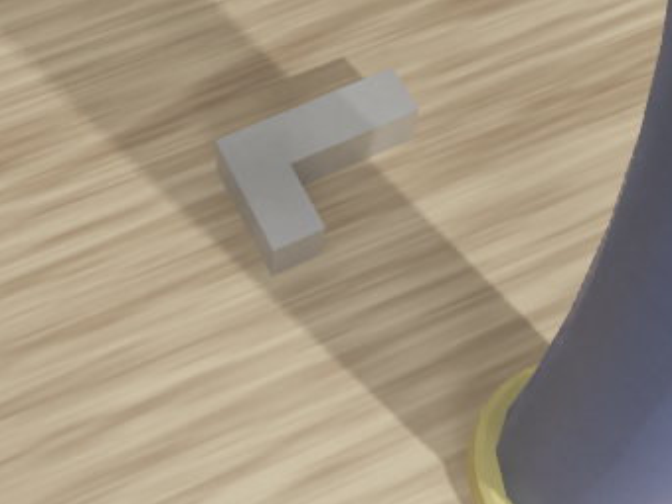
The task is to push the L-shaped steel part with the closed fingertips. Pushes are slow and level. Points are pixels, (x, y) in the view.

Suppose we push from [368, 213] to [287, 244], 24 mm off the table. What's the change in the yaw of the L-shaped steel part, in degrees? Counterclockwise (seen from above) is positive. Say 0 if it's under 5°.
-26
